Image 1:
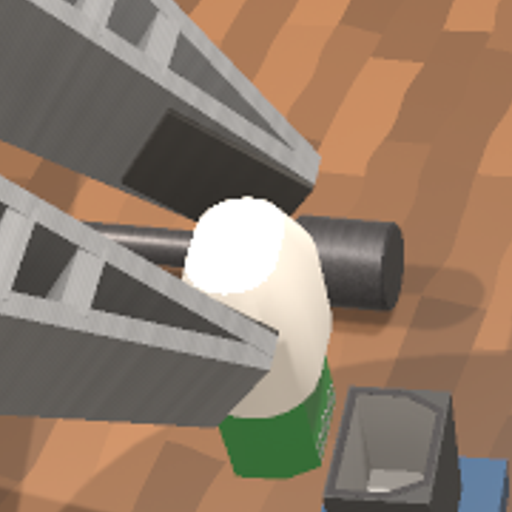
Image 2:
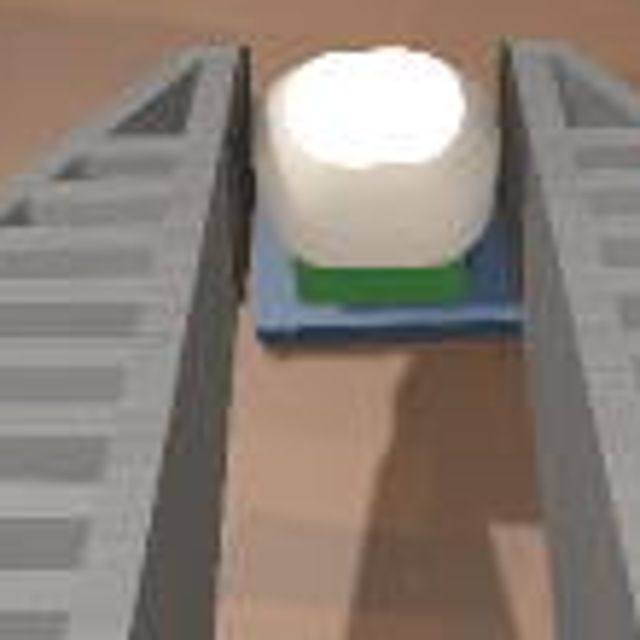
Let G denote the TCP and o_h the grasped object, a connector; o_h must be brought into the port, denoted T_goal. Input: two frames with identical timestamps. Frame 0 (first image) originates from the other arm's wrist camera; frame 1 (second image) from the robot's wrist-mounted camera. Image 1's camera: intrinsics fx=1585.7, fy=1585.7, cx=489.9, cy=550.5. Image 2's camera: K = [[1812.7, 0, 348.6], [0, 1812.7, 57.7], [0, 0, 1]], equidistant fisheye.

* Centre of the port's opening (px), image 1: (388, 443)
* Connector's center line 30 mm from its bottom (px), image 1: (241, 263)
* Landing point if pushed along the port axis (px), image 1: (291, 440)
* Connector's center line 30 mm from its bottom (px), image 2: (374, 122)

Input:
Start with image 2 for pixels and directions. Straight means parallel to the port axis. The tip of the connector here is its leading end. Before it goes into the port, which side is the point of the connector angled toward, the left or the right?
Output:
It's angled toward the left.
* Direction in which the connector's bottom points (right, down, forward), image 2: [0.03, 0.45, 0.89]

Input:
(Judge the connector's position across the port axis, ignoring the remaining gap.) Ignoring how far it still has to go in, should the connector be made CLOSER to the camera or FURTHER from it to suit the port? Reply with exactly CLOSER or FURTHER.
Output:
FURTHER

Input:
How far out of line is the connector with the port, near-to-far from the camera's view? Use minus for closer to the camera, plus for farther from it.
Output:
-12.1 mm
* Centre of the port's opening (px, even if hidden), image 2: (374, 144)
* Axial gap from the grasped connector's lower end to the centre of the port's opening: 2.0 mm
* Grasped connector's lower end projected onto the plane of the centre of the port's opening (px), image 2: (381, 261)
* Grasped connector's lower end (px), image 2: (380, 253)
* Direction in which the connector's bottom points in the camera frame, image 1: [0.07, 0.54, 0.84]
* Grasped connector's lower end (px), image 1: (288, 430)
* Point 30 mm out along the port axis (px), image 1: (357, 265)
